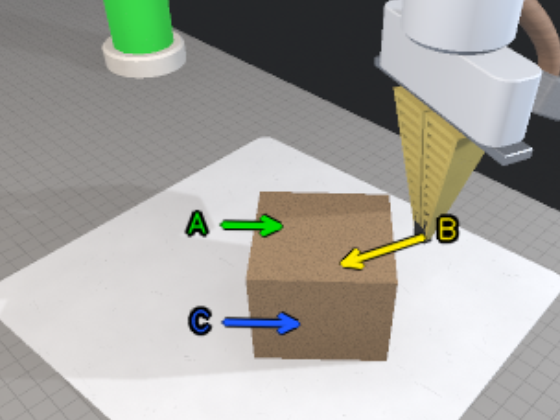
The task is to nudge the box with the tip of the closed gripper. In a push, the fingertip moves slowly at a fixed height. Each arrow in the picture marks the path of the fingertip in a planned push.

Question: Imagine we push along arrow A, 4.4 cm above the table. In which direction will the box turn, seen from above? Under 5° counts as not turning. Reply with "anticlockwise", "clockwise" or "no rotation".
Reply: clockwise
